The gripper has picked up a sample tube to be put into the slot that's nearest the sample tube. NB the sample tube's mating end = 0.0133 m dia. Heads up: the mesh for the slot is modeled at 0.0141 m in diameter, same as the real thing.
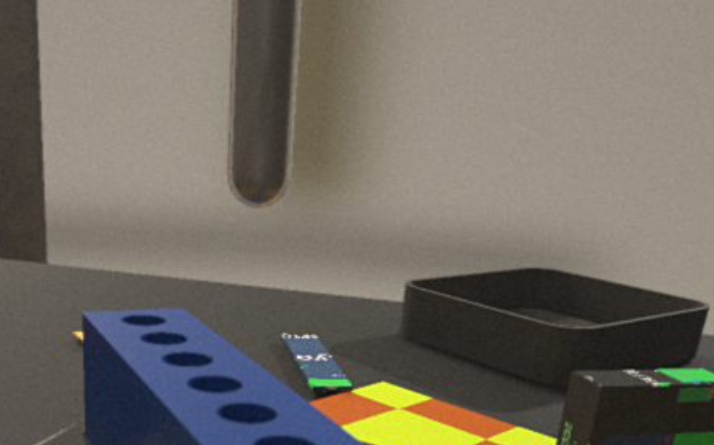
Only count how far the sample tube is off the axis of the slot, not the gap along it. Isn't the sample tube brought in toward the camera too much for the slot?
No
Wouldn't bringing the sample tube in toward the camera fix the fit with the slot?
Yes
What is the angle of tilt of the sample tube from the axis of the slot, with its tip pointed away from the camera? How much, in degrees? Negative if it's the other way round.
1
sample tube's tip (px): (257,206)
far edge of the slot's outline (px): (247,402)
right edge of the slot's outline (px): (277,414)
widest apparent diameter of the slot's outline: 61 px
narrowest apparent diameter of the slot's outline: 21 px
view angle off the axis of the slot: 70°
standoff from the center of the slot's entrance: 44.9 mm
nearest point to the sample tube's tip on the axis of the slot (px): (259,209)
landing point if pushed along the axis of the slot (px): (245,407)
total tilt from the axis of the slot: 1°
